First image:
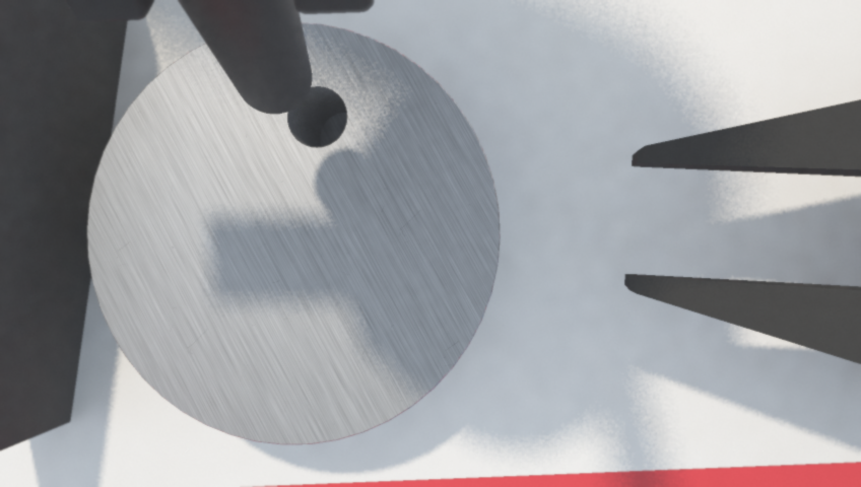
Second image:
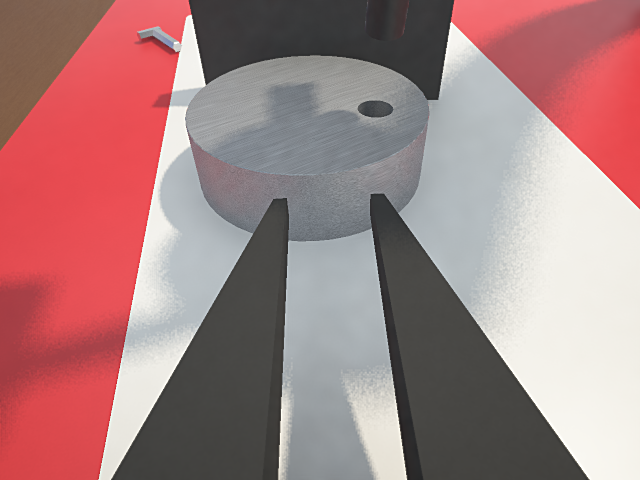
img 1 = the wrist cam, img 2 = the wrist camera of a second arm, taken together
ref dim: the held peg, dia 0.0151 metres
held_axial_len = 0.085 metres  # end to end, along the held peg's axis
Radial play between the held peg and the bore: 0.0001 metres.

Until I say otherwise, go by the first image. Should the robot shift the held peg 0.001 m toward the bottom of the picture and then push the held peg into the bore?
No. Swing the held peg's tail end 12° to the left, pivoting on its tip. Then make that move, and push it straight in.
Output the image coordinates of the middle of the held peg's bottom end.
(273, 76)
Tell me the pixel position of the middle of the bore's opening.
(317, 117)
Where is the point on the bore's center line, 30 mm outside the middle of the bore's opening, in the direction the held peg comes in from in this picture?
(278, 87)
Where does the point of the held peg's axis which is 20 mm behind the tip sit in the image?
(259, 42)
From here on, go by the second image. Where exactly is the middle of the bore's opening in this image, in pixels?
(375, 108)
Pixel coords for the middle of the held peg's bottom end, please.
(384, 29)
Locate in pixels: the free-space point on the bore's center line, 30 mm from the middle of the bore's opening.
(379, 37)
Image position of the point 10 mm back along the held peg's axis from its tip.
(387, 3)
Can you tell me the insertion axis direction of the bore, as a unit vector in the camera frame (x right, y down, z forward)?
[0.02, 0.73, 0.68]
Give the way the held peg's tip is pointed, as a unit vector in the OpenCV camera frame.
[-0.03, 0.57, 0.82]
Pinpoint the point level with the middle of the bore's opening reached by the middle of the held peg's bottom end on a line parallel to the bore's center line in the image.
(378, 108)
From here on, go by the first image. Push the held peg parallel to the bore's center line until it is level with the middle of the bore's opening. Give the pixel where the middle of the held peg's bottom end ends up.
(317, 111)
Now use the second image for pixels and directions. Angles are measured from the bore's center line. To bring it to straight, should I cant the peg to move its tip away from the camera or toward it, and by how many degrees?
Tip toward the camera, 12°
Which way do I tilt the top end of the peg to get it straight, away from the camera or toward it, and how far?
Away from the camera, 12 degrees
